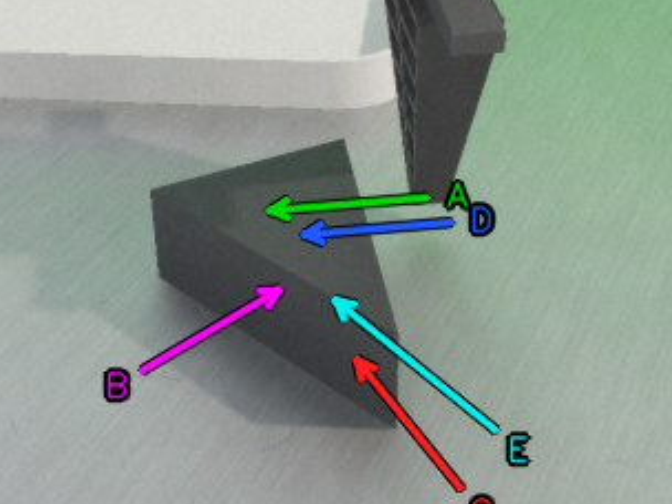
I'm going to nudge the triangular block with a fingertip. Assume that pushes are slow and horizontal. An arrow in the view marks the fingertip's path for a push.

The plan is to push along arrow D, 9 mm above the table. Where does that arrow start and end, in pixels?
From (450, 222) to (304, 234)

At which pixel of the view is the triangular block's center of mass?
(294, 259)

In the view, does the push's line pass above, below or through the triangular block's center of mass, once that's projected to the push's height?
Above it

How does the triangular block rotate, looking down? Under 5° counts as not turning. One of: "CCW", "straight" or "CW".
CCW
